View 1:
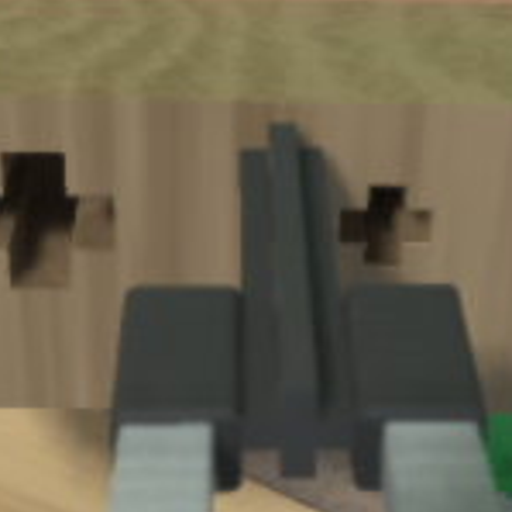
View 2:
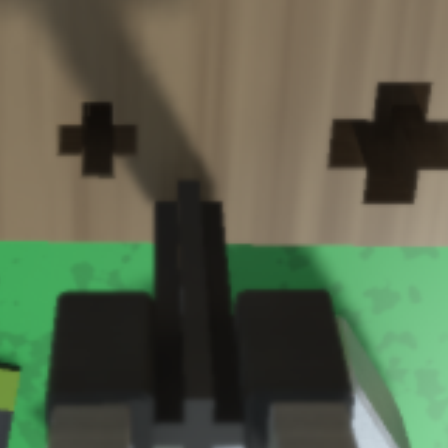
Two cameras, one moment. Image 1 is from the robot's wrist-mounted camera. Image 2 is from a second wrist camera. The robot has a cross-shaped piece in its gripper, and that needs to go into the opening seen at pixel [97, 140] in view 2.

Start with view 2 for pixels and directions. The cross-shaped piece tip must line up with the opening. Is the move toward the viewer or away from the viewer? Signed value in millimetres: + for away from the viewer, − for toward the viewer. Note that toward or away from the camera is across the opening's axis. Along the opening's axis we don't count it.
-8
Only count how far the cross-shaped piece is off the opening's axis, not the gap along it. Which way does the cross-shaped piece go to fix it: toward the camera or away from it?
Toward the camera, 8 mm.
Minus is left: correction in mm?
-10 mm
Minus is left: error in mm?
10 mm
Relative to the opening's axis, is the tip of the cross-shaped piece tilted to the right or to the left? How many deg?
0 degrees
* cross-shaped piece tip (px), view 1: [280, 159]
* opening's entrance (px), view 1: [385, 227]
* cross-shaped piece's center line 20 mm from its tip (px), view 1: [288, 282]
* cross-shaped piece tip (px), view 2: [188, 211]
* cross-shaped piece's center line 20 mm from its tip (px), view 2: [192, 310]
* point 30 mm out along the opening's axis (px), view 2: [85, 291]
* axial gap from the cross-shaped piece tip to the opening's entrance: 1 mm
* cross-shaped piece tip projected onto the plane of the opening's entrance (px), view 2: [187, 204]
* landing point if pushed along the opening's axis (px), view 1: [280, 152]
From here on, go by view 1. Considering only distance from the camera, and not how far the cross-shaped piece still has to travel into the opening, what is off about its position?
It is too close to the camera
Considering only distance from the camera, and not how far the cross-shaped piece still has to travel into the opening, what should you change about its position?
Move it farther from the camera
